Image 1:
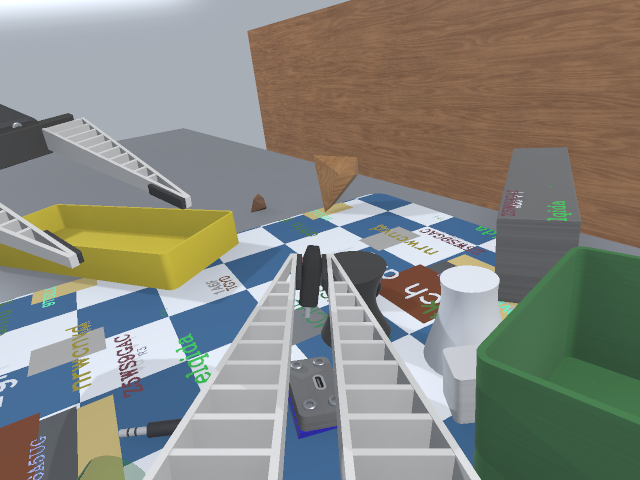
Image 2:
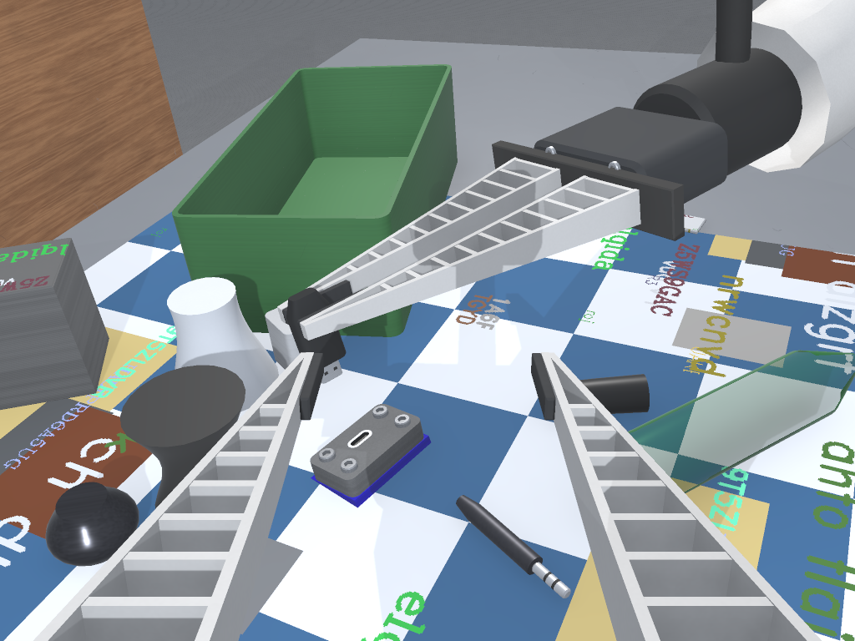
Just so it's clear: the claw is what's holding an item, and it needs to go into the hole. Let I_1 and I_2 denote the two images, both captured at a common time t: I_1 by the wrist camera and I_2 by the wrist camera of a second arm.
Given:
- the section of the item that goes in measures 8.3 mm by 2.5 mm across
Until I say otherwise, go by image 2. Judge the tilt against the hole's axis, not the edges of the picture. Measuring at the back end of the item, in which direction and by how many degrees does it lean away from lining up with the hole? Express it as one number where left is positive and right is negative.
+3°

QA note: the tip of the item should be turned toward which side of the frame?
Left

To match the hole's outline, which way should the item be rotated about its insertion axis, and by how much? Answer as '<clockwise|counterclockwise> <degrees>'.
counterclockwise 14

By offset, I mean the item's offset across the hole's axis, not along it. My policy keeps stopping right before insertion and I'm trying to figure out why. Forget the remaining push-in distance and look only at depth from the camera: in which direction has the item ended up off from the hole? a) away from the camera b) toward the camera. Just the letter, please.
b

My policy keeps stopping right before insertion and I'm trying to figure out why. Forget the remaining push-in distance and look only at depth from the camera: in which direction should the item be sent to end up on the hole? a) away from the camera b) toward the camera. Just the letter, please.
a

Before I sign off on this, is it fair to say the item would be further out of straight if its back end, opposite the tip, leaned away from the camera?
Yes

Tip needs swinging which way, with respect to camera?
Away from the camera.

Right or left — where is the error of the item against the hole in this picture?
Left
